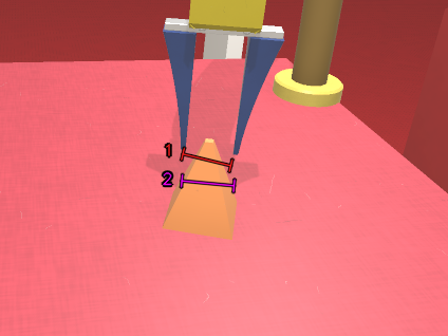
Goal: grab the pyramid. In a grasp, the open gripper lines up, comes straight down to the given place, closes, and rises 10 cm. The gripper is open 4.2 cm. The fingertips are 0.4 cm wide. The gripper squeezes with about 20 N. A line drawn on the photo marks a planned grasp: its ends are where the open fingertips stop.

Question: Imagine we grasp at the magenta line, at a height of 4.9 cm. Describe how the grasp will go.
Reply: The fingers miss it, and close on air.
